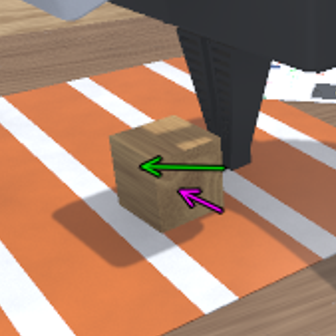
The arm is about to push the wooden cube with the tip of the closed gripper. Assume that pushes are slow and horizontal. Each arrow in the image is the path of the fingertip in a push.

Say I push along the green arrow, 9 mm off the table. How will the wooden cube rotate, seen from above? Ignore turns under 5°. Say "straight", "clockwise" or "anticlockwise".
anticlockwise
